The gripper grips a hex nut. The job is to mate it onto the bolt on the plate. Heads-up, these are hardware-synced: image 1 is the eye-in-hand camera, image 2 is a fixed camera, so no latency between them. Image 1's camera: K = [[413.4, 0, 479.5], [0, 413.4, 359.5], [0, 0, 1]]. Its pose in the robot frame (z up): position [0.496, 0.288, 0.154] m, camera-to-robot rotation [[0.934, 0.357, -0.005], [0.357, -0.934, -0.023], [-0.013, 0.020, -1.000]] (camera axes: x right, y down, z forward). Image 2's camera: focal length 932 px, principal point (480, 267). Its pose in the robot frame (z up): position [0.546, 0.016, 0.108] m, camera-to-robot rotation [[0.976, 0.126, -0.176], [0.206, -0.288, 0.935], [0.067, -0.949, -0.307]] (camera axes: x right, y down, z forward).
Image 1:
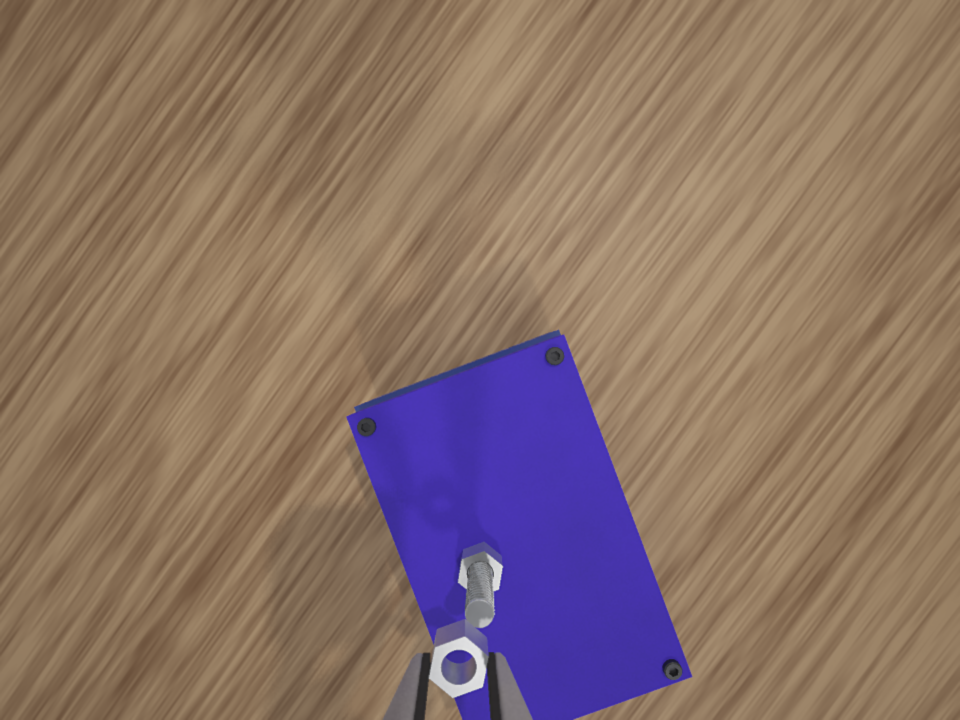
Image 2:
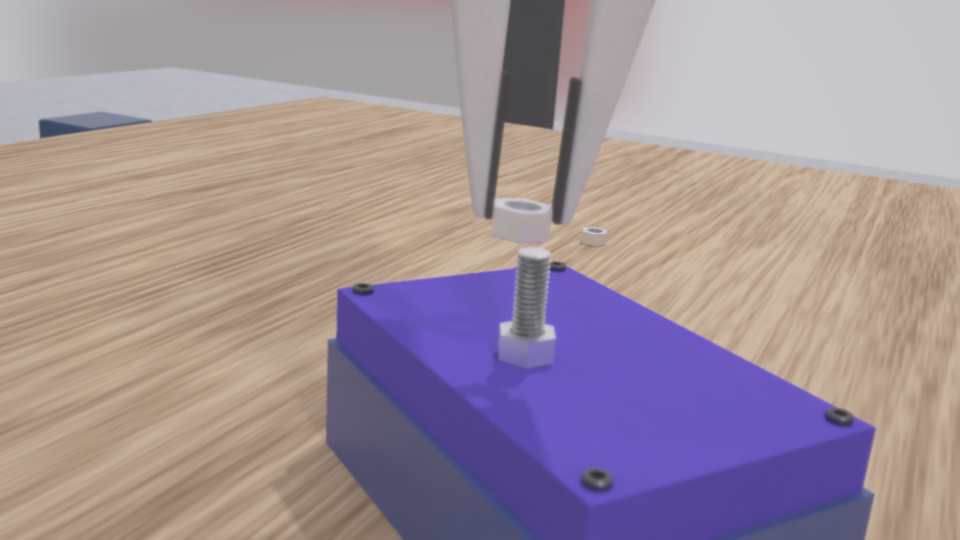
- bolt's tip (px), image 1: (479, 614)
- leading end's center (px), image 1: (459, 646)
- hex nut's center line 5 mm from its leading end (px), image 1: (458, 661)
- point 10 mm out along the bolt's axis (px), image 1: (478, 640)
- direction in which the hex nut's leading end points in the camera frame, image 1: [-0.04, -0.02, 1.00]
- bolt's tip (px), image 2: (534, 252)
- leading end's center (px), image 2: (519, 235)
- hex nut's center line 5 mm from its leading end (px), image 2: (522, 213)
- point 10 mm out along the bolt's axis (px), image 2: (538, 210)
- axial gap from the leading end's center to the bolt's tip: 5 mm
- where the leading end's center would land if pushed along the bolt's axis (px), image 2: (517, 258)
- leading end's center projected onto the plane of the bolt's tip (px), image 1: (460, 632)
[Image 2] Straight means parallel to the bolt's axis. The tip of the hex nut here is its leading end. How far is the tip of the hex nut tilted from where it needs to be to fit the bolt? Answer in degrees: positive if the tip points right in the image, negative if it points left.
-3°
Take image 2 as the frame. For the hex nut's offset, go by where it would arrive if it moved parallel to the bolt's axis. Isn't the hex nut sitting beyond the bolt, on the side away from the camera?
No
